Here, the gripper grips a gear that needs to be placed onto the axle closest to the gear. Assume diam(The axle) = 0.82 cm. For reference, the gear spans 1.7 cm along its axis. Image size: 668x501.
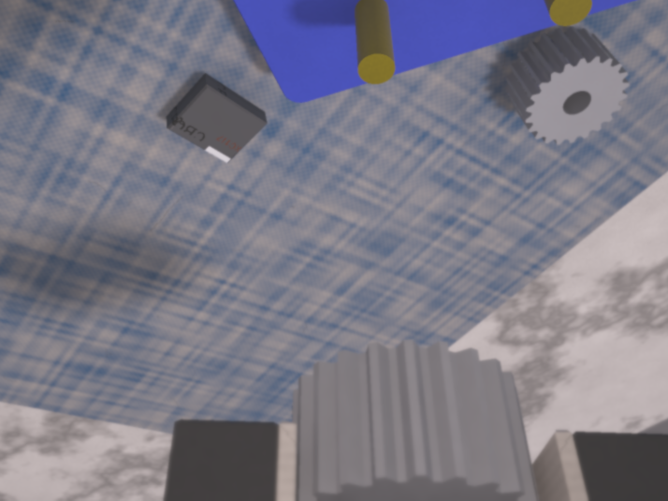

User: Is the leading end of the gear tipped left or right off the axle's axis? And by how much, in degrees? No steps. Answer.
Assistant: 0°
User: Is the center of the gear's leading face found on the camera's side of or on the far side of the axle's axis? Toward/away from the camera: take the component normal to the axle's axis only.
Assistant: camera's side
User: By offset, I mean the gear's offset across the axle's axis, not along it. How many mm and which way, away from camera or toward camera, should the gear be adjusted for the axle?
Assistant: 4.7 mm away from the camera.
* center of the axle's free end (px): [376, 69]
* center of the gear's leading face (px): [402, 397]
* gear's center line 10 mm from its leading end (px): [408, 469]
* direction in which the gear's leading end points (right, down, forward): [0.02, -0.76, 0.66]
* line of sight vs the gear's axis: 63°
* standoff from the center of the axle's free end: 79.9 mm
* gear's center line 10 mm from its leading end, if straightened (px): [408, 469]
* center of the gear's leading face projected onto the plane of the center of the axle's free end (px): [374, 51]
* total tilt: 0°
